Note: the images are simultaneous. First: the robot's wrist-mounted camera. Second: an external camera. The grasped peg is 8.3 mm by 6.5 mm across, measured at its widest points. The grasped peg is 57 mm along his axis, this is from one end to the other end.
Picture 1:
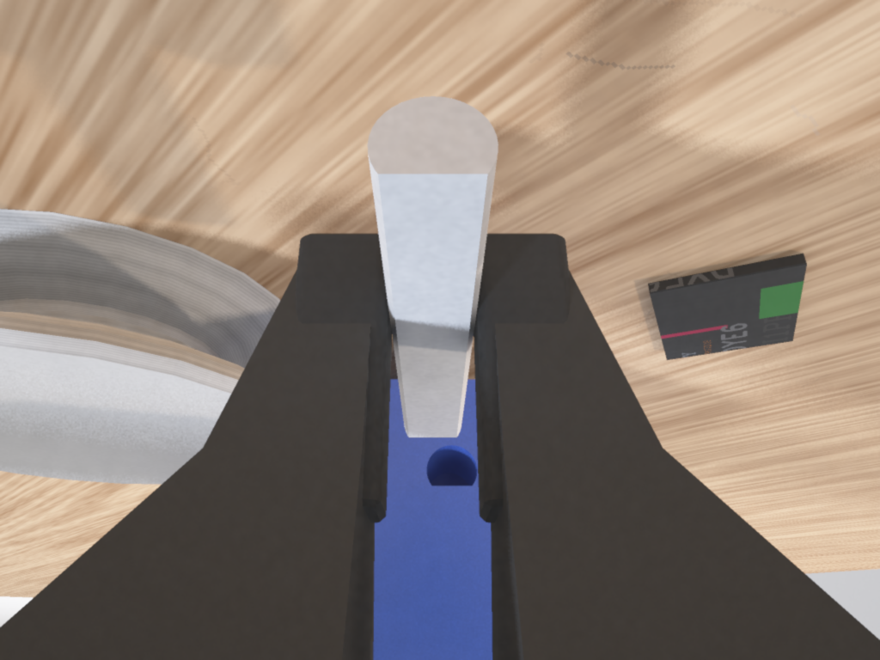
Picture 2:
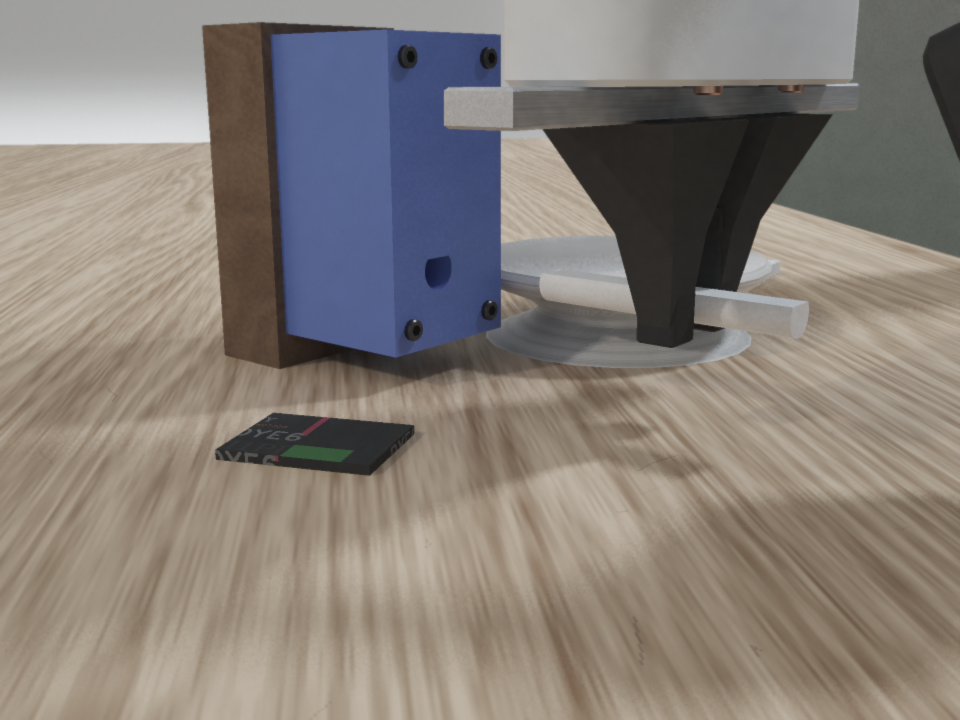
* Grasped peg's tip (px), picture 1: (432, 421)
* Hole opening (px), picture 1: (451, 470)
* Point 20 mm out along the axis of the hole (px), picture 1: (455, 439)
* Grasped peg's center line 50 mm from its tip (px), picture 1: (432, 212)
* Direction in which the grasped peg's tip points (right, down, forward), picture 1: [0.00, 0.44, 0.90]
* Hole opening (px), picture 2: (438, 269)
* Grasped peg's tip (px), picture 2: (550, 281)
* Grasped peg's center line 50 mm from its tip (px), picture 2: (763, 311)
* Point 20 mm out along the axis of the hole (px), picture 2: (505, 279)
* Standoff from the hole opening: 29.9 mm
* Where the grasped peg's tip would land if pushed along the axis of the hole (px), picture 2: (448, 267)
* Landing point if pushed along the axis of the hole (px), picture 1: (432, 470)
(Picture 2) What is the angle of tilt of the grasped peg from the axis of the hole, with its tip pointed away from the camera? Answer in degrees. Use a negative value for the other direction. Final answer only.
0
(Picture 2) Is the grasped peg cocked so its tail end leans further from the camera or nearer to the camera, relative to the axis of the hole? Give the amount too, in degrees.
0°
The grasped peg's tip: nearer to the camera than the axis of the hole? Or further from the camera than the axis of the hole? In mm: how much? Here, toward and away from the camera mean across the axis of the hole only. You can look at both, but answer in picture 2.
Further, 3.4 mm
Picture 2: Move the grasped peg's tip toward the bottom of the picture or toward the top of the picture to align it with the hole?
Down
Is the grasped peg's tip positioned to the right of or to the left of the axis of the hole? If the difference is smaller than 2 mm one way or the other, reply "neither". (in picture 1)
Left
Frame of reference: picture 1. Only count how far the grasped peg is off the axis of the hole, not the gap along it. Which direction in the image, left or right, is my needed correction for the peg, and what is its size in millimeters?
Right, 3.6 mm
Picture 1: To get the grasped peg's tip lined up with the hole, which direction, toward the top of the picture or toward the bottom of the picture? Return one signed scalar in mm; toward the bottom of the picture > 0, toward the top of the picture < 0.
-0.1
